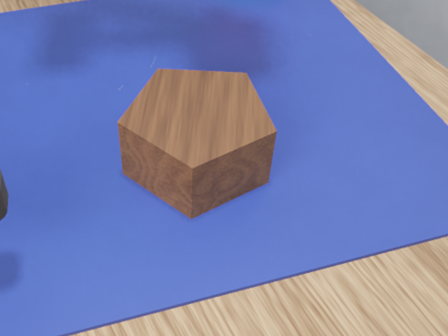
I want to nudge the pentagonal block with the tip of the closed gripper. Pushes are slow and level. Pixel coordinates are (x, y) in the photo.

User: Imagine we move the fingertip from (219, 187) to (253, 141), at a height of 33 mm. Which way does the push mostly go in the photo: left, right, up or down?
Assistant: up

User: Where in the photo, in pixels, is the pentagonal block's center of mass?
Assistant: (197, 136)

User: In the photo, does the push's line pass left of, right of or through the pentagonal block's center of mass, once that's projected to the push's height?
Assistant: Right of it

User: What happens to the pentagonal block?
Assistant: It slides, and turns counterclockwise by about 15° (seen from above).
